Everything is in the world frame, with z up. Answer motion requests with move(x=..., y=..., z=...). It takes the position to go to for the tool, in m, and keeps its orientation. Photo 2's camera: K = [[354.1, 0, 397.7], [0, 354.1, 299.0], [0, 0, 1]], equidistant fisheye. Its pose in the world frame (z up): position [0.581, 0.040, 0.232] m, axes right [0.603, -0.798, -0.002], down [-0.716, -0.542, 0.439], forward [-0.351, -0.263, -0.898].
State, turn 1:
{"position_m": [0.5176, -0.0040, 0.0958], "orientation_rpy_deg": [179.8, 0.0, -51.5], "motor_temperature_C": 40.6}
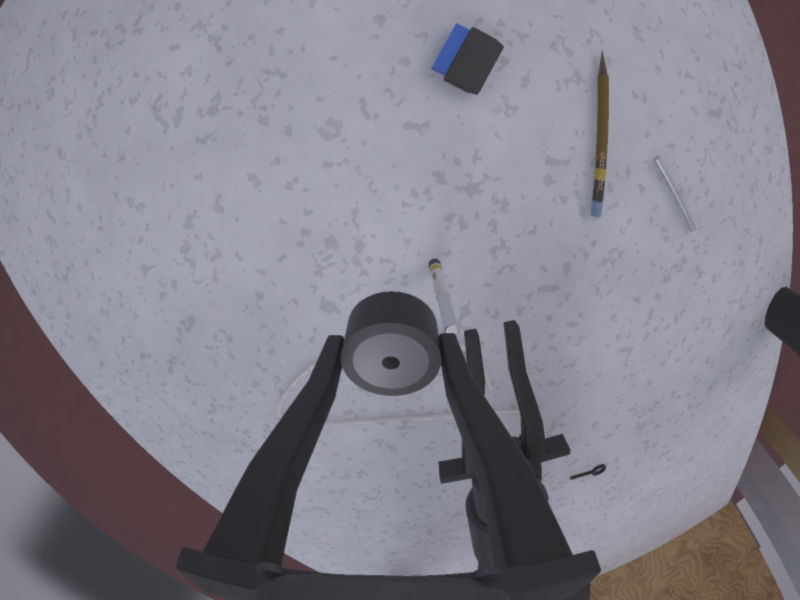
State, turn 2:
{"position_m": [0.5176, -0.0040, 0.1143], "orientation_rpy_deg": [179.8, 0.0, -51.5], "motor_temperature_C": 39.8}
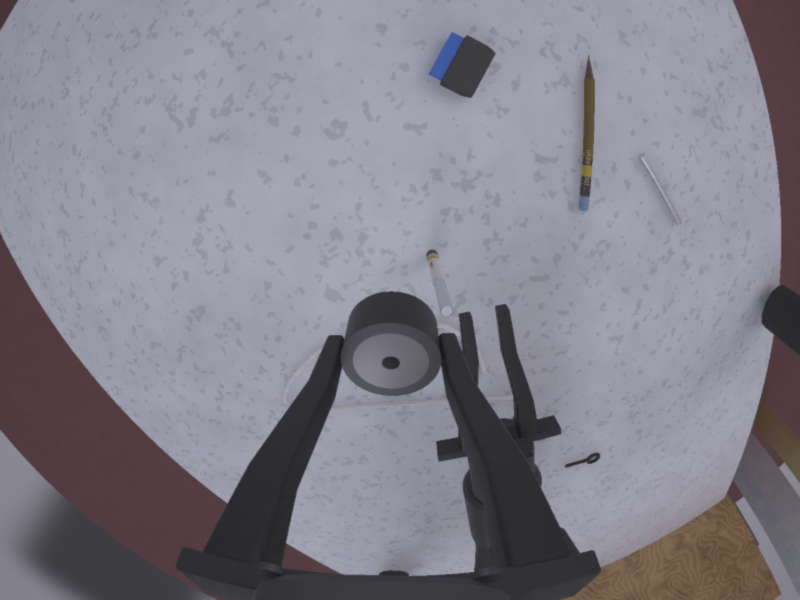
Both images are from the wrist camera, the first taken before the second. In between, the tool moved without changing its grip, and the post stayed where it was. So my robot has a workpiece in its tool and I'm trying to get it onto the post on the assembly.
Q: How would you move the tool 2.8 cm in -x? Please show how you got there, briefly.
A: Now at [0.5176, -0.0040, 0.1143]
Move by [-0.0280, 0.0000, 0.0000]
x: 0.5176 - 0.0280 = 0.4896
y: -0.0040 + 0.0000 = -0.0040
z: 0.1143 + 0.0000 = 0.1143
=> move(x=0.4896, y=-0.0040, z=0.1143)
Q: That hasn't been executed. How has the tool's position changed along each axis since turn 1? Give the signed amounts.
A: [0.0000, 0.0000, 0.0185]
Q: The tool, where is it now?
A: [0.5176, -0.0040, 0.1143]
